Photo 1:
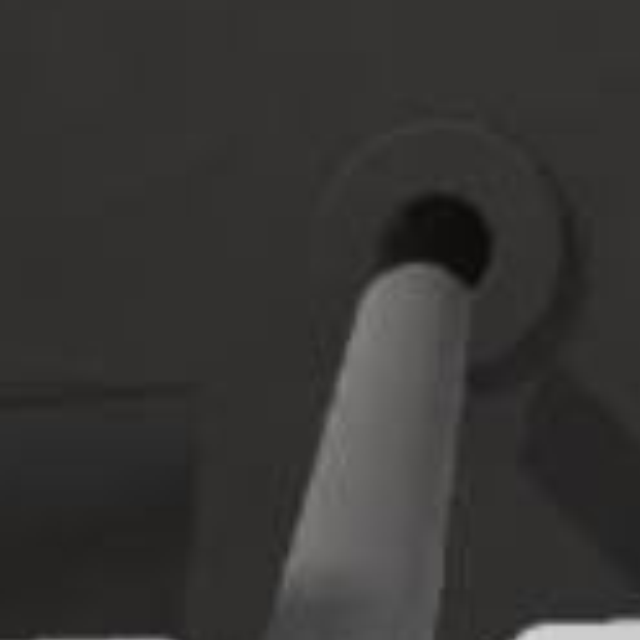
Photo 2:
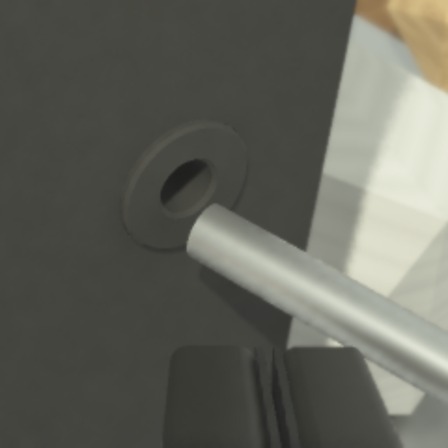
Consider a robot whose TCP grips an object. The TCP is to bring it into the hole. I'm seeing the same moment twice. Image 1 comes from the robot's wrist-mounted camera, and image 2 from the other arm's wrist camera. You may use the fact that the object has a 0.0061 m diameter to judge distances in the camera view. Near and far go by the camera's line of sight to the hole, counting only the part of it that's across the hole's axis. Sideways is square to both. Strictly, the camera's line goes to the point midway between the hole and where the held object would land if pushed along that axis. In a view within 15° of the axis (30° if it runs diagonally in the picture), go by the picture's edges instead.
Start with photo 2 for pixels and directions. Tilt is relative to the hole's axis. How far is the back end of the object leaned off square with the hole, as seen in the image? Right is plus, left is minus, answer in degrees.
14.5°

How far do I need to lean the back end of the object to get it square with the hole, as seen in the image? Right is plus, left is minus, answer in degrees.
-14.5°

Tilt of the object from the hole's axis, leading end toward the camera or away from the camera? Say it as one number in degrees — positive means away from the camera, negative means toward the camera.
-15.8

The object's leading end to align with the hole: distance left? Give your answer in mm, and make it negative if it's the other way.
-1.9

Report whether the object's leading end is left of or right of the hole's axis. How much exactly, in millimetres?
1.9 mm left

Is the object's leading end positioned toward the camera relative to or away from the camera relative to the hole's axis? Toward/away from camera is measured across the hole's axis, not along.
away

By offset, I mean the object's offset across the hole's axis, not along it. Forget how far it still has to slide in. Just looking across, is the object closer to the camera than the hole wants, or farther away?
farther away
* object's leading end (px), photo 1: (414, 316)
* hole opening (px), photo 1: (437, 251)
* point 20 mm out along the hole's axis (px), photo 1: (268, 348)
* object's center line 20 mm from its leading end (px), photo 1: (393, 423)
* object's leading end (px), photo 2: (204, 230)
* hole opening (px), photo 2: (188, 188)
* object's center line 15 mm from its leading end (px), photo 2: (328, 300)
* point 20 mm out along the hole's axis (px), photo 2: (304, 303)
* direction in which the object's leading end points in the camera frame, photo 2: [-0.79, -0.36, 0.49]
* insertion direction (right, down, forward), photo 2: [-0.53, -0.41, 0.75]
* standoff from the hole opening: 3.5 mm
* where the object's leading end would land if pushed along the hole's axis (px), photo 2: (185, 211)
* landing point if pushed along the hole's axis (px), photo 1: (440, 300)

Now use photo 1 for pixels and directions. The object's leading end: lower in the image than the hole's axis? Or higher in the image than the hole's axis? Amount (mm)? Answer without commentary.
2.6 mm lower

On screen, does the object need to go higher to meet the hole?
Yes
